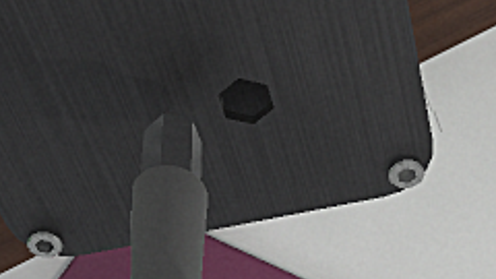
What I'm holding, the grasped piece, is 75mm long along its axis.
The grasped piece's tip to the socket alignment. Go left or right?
right
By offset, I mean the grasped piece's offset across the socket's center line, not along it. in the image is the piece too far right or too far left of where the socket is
too far left
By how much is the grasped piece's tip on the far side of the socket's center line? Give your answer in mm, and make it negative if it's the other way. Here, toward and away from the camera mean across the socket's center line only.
1
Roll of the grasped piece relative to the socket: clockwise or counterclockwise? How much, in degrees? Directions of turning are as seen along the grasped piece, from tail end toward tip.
counterclockwise, 1°
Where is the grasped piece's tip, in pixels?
(173, 126)
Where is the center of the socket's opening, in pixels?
(246, 101)
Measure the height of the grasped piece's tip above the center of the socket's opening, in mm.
6 mm
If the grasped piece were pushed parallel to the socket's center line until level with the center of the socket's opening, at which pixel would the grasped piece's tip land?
(174, 104)
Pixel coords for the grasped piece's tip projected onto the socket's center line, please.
(246, 123)
